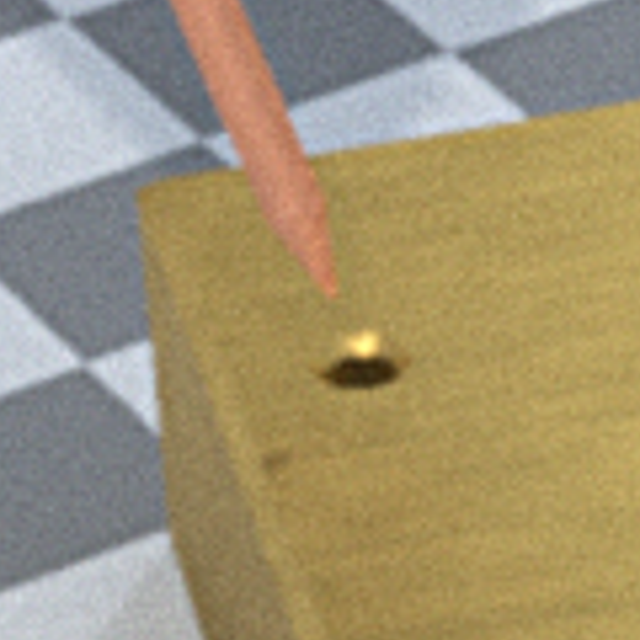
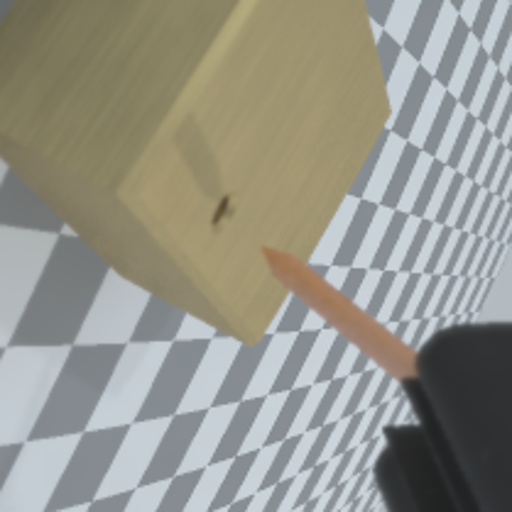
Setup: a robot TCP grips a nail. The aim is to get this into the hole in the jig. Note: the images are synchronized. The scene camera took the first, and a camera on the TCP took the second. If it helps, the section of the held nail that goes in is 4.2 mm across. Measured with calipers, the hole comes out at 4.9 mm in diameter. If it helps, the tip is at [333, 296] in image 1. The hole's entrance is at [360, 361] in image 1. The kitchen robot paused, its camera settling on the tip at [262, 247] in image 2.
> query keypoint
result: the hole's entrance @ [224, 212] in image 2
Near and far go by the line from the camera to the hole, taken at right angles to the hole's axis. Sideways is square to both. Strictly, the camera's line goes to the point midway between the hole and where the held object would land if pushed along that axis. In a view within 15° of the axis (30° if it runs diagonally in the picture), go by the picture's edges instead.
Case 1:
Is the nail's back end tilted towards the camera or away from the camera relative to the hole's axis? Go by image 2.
Towards

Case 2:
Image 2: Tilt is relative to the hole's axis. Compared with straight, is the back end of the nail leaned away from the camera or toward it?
Toward the camera

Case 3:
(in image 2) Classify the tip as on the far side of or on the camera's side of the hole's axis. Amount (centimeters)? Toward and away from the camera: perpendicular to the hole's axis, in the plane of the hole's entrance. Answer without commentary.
0.17 cm to the far side

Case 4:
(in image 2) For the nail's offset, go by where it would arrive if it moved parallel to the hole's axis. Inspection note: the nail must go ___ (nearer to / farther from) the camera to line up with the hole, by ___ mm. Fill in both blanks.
Nearer to, 1.7 mm

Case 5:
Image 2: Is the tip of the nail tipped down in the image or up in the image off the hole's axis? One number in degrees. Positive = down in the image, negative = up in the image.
-9

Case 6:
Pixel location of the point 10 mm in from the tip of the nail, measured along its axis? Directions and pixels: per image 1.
[274, 160]

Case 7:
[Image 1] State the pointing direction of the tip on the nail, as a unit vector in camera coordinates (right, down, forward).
[0.38, 0.90, 0.20]

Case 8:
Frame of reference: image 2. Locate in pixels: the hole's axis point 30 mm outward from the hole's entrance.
[406, 297]

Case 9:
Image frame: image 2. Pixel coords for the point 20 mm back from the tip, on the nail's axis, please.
[339, 311]

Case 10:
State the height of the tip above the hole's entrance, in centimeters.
0.71

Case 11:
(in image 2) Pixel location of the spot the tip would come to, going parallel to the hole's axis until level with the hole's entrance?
[221, 228]

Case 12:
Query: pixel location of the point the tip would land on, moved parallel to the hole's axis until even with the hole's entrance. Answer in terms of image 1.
[340, 383]

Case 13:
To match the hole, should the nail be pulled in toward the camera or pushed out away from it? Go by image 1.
Pushed out

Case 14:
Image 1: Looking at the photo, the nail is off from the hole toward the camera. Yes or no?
Yes
